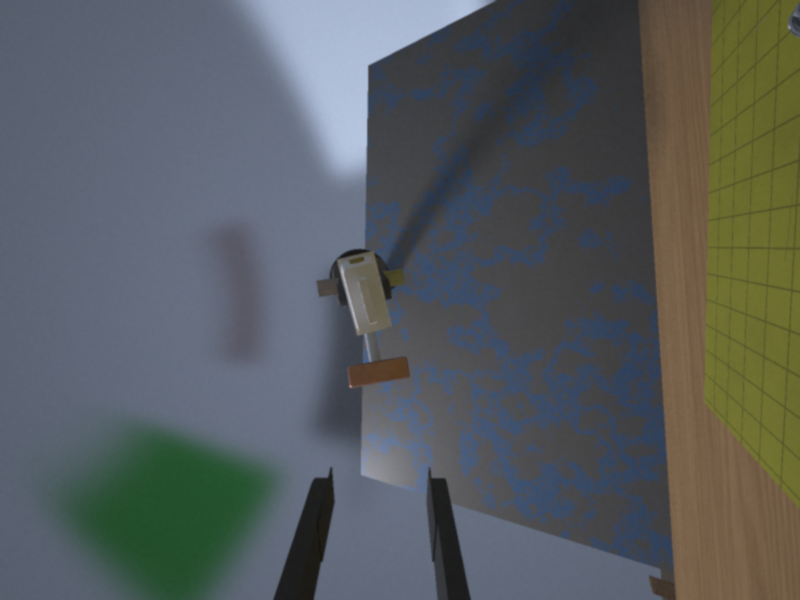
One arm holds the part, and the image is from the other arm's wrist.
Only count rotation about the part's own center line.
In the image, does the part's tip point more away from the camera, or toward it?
toward
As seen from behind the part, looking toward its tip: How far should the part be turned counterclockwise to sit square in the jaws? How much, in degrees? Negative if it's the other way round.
6
